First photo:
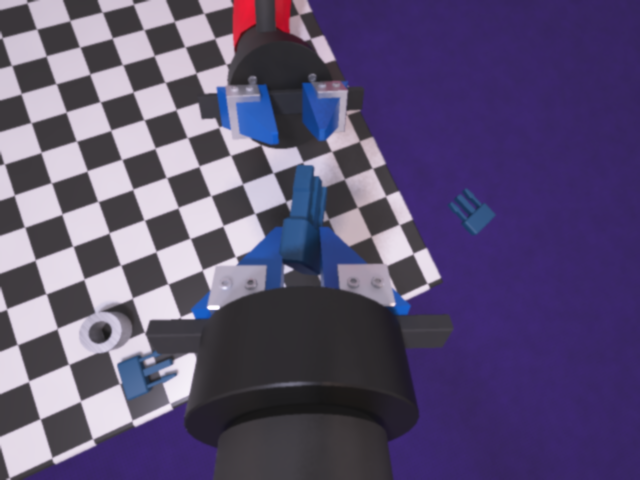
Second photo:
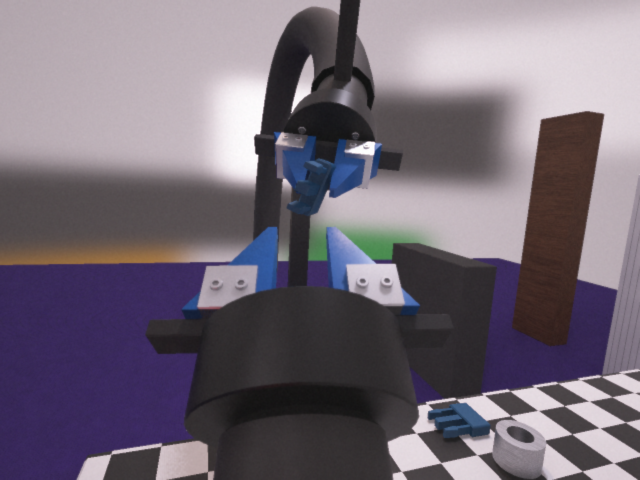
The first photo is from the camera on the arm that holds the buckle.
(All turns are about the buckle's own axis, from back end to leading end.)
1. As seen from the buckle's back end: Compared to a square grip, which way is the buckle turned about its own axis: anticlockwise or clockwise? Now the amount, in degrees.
17 degrees anticlockwise
